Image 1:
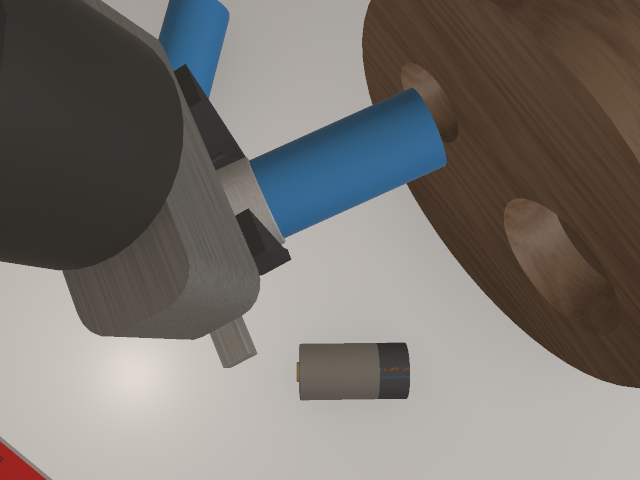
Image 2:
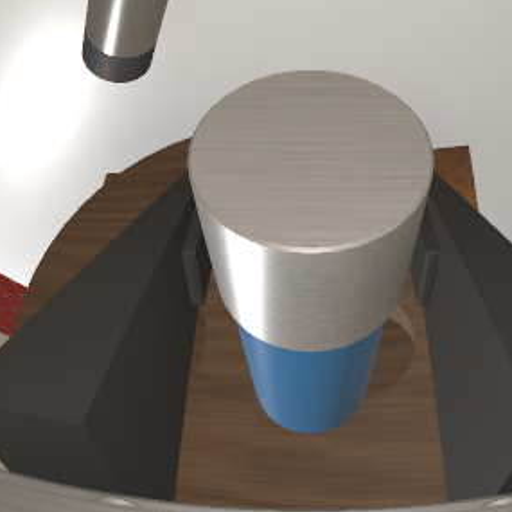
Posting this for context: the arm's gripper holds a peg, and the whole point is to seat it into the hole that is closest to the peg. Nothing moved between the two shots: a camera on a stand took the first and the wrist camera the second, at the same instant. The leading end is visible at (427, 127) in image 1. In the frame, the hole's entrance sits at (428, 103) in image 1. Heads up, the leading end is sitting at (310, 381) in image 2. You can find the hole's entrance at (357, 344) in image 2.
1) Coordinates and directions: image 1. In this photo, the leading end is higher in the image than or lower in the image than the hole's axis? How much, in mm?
Lower, 7 mm
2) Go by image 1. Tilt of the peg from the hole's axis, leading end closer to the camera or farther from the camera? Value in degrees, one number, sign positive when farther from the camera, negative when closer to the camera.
-11
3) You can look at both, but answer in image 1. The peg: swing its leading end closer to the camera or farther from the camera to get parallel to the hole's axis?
Farther
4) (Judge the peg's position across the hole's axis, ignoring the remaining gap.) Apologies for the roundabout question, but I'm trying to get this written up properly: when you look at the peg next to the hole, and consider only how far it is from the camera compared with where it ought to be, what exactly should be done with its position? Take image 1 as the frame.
Move it farther from the camera
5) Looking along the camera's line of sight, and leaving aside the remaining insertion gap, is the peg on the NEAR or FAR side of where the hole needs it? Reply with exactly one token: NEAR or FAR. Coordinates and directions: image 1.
NEAR
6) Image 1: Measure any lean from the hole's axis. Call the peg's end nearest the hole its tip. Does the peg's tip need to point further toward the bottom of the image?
No
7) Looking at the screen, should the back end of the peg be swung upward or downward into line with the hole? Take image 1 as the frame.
downward
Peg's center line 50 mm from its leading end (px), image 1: (306, 181)
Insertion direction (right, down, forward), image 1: [0.82, -0.54, 0.19]
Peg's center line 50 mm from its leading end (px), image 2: (310, 305)
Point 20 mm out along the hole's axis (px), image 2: (348, 326)
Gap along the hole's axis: 13 mm
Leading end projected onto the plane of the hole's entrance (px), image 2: (319, 389)
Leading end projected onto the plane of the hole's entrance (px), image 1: (454, 110)
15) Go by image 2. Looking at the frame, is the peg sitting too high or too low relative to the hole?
Too low
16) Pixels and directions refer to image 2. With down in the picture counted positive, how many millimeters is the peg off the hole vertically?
14 mm
